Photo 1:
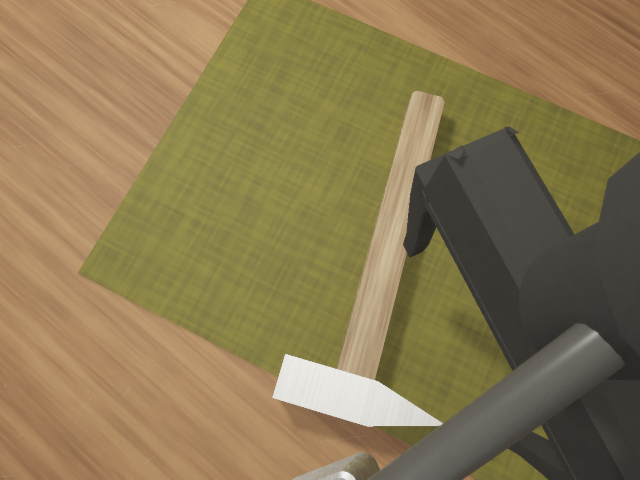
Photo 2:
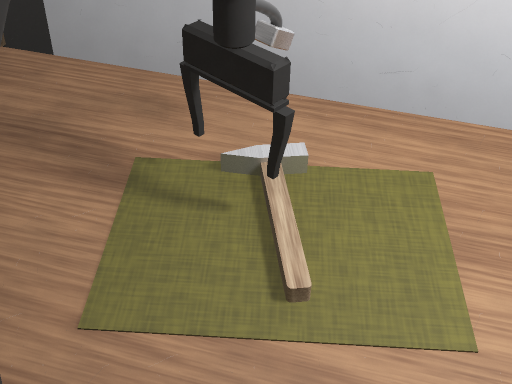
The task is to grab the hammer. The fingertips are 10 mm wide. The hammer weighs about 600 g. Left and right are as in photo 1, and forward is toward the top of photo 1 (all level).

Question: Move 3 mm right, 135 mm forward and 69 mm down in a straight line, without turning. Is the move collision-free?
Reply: No
